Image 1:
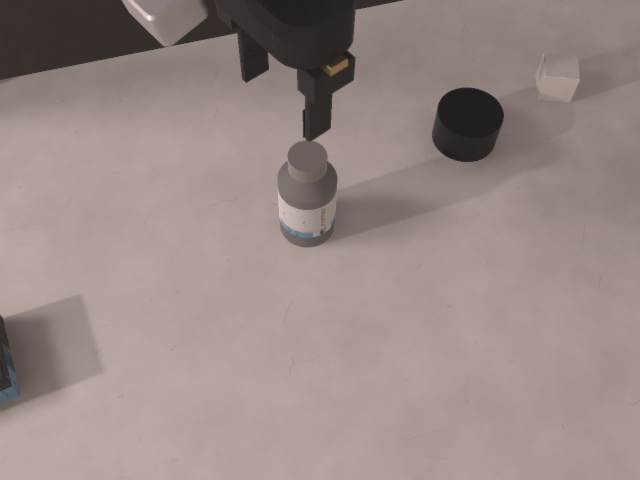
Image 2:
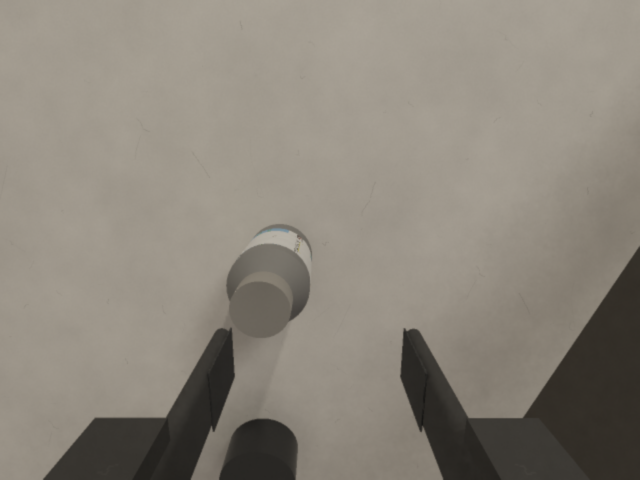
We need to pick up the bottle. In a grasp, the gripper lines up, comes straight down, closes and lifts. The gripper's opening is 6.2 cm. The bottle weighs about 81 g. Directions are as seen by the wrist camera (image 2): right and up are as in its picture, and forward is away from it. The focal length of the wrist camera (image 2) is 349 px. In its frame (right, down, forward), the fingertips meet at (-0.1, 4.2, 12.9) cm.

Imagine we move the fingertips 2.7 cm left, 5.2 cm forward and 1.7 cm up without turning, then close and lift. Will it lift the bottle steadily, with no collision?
Yes.

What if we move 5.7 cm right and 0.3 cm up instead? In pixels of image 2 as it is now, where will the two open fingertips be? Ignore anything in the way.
(387, 344) and (554, 344)

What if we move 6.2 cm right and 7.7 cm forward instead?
(371, 310) and (476, 310)

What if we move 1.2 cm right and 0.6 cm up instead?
(265, 335) and (433, 335)

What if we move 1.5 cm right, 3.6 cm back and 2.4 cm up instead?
(257, 307) and (490, 307)

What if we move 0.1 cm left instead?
(229, 352) and (397, 352)

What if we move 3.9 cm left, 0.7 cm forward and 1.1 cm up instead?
(137, 316) and (296, 317)

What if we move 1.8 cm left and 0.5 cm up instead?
(185, 340) and (354, 340)
